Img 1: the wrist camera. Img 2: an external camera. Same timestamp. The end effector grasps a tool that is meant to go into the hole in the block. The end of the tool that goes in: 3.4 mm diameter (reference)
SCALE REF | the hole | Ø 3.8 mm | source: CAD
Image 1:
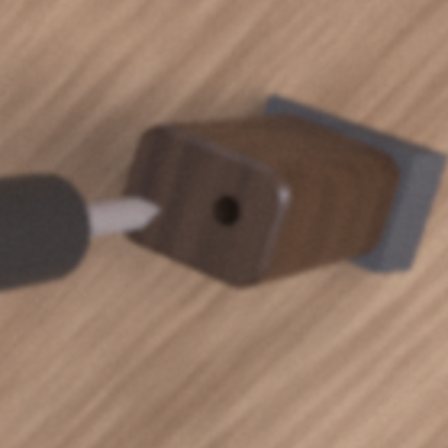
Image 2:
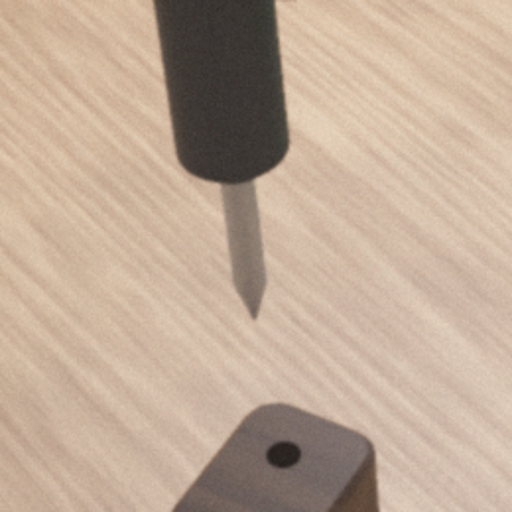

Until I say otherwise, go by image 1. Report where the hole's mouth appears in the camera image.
(226, 210)
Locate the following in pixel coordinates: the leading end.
(157, 209)
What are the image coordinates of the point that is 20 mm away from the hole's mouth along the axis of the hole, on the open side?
(146, 225)
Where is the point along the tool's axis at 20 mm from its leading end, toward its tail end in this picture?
(62, 224)
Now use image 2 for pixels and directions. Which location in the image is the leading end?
(254, 318)
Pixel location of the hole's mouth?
(283, 454)
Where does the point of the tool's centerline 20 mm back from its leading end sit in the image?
(236, 171)
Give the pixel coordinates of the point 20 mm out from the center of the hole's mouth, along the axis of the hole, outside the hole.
(269, 322)
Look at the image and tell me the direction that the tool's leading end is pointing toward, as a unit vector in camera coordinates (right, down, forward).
[0.09, 0.77, 0.63]
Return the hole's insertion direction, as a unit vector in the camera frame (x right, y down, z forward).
[0.08, 0.77, 0.63]
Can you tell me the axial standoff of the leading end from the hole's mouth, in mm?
19.3
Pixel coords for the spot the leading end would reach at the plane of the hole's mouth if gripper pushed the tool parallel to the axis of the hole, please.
(269, 445)
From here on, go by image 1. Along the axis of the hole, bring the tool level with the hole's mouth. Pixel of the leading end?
(234, 196)
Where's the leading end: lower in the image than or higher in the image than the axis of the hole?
Higher
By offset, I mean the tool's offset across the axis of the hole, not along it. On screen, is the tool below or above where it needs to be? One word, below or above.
above
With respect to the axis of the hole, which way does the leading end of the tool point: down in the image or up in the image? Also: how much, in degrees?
1° down
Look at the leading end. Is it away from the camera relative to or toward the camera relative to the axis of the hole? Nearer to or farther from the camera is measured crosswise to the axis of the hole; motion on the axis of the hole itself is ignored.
Toward
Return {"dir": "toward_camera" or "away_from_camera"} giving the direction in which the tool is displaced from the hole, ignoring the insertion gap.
{"dir": "toward_camera"}
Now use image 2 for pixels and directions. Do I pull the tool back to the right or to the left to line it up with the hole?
right
